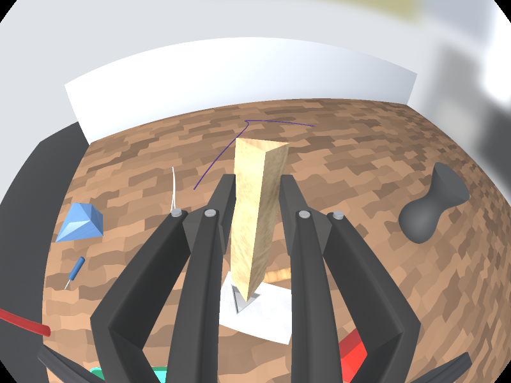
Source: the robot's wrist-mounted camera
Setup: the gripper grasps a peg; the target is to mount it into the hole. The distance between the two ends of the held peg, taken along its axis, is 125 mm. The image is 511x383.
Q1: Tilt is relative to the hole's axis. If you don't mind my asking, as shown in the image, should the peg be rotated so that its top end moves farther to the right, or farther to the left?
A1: Its top end should move 4° farther to the left.
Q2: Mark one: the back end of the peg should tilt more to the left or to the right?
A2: left
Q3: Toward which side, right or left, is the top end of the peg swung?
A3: right
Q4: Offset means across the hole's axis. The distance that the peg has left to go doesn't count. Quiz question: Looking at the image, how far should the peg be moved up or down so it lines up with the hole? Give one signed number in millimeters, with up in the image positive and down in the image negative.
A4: -4.8 mm
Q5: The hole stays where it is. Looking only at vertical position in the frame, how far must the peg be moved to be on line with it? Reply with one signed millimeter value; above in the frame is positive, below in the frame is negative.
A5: -4.8 mm
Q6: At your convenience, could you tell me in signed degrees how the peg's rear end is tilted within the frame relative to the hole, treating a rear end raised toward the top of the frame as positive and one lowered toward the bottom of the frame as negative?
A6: +21°
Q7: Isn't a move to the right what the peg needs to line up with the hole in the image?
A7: No
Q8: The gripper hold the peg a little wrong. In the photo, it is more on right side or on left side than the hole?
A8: Right side
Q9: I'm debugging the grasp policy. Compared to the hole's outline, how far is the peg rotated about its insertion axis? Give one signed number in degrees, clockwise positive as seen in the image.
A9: -17°
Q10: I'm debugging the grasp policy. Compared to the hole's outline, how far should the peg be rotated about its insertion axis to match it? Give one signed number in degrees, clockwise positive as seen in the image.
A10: 17°
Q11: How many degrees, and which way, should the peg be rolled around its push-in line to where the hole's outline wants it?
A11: 17° clockwise.
